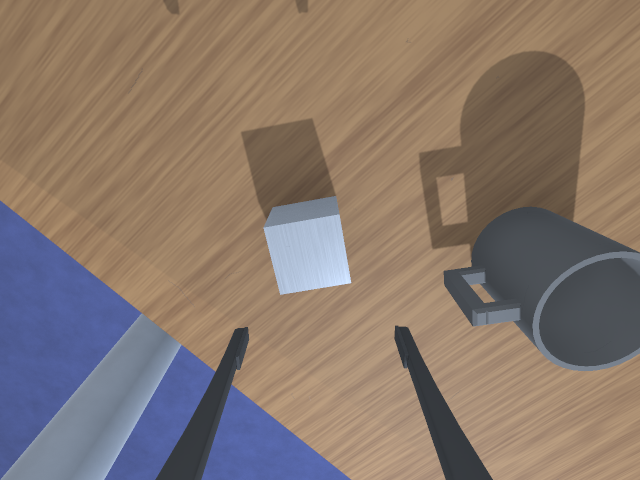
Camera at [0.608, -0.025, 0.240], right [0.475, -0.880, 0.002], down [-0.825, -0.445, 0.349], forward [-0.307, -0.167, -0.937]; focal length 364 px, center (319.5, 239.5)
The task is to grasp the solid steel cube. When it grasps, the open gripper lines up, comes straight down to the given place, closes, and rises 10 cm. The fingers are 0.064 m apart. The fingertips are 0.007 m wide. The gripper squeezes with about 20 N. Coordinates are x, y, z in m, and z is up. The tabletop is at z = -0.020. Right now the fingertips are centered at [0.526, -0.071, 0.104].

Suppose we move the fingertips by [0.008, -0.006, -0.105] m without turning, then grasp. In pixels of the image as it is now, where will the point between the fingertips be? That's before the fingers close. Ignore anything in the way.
[333, 239]

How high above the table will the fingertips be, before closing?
0.020 m

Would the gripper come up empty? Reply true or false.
true

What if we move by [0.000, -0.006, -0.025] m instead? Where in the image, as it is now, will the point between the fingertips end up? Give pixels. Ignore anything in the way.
[331, 307]

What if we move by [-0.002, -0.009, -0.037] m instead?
[334, 301]

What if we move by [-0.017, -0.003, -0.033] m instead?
[310, 322]

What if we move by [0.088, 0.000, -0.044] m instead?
[408, 140]
